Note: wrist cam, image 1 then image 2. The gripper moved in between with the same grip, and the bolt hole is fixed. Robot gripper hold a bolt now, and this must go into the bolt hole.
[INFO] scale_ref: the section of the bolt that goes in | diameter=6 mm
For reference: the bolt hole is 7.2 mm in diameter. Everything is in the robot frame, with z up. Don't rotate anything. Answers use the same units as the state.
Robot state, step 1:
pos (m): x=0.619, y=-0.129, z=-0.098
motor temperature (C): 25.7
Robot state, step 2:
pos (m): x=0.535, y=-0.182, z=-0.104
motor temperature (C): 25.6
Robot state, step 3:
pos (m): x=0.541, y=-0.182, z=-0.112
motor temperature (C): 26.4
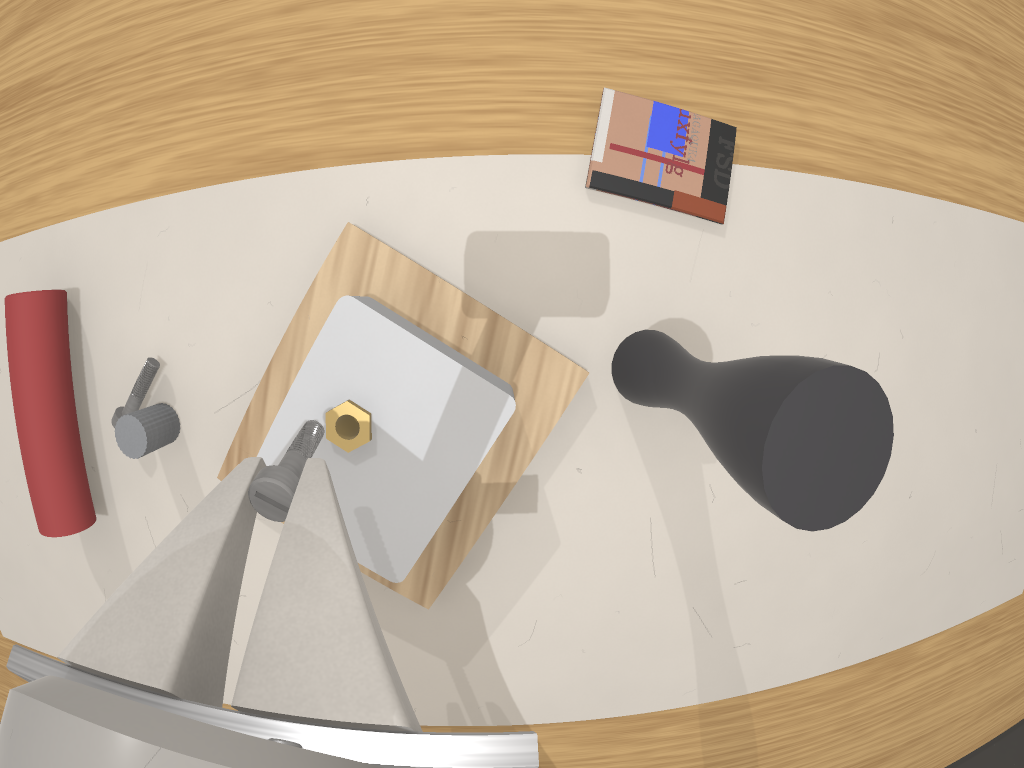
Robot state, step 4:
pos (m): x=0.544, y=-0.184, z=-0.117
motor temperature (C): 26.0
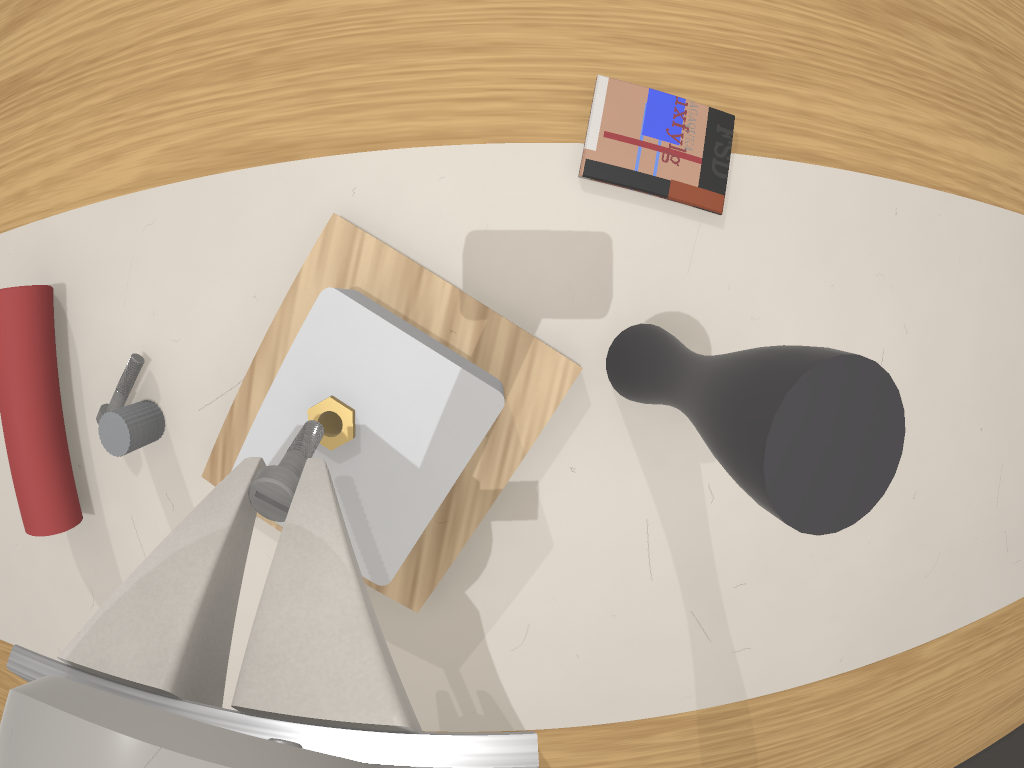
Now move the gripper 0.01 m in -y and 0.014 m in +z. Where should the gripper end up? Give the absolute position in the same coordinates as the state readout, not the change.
x=0.544, y=-0.194, z=-0.103
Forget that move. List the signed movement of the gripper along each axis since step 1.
x=-0.075, y=-0.055, z=-0.019
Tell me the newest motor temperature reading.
26.0 C
